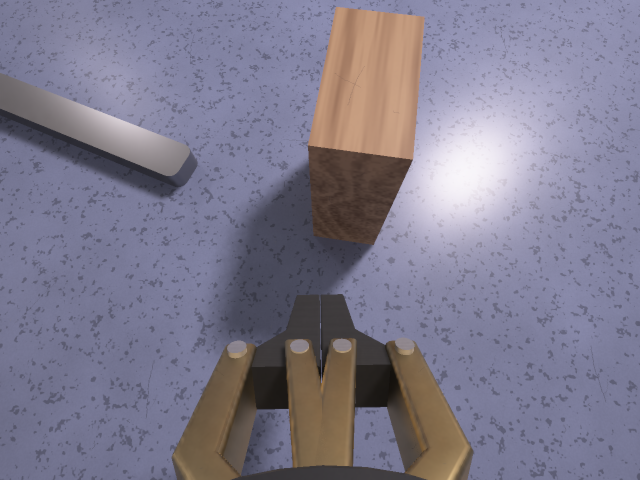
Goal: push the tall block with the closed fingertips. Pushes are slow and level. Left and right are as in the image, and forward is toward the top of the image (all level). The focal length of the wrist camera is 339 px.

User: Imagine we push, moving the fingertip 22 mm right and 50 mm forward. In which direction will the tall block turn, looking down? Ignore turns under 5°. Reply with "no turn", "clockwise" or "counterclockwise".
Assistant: counterclockwise

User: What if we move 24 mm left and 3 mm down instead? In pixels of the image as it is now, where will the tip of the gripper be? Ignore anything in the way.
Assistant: (249, 312)

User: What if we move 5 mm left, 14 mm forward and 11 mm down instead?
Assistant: (306, 277)

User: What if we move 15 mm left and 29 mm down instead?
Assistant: (284, 321)

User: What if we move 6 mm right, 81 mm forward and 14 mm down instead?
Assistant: (334, 131)

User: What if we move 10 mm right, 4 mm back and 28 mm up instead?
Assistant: (358, 314)
